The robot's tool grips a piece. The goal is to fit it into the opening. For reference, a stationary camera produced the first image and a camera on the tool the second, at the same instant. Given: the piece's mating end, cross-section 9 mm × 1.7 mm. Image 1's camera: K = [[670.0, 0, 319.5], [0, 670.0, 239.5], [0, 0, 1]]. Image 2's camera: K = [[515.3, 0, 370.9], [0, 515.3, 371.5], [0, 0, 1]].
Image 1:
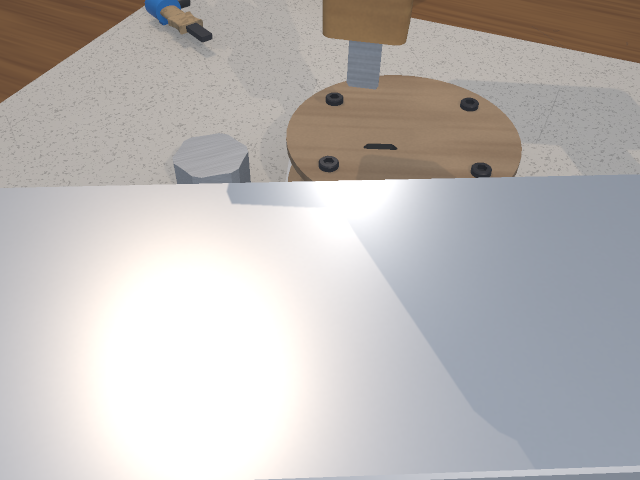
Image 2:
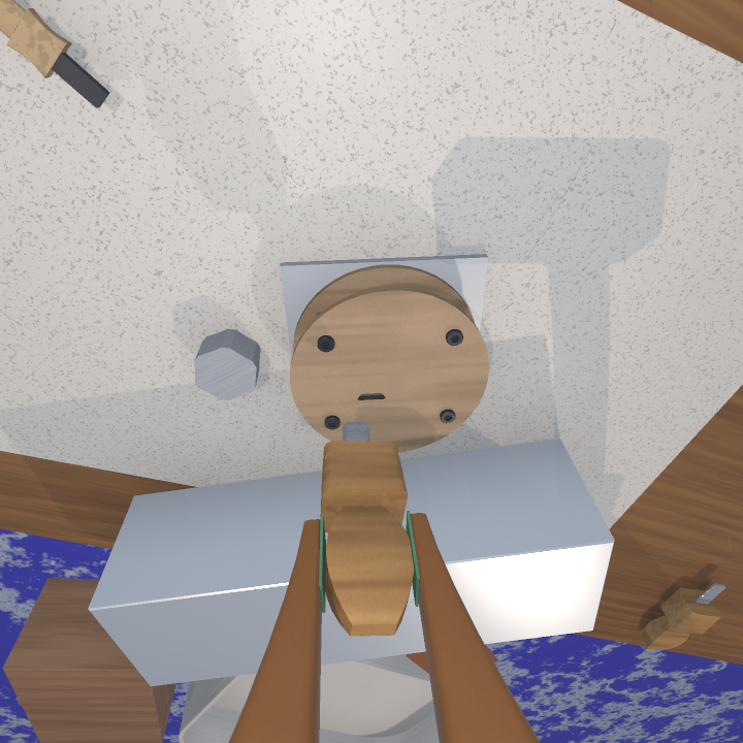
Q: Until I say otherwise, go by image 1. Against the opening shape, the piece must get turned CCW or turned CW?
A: CCW

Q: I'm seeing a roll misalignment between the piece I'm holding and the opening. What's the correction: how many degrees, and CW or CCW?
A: 7.0° CCW

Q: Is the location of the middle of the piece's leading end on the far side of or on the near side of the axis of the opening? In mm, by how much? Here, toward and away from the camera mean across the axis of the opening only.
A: far side, 3 mm

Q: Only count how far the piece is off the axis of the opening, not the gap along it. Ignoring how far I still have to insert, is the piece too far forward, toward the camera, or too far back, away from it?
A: It's too far back.
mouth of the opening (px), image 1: (380, 146)
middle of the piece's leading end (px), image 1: (362, 86)
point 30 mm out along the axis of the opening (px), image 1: (388, 53)
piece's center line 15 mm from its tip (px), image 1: (366, 36)
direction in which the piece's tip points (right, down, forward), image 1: [-0.02, 0.72, 0.69]
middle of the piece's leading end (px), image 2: (355, 423)
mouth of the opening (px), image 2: (371, 396)
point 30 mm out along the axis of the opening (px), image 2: (377, 455)
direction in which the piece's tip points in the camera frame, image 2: [-0.08, -0.57, 0.82]
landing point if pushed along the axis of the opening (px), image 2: (353, 390)
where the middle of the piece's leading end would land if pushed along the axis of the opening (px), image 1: (359, 139)
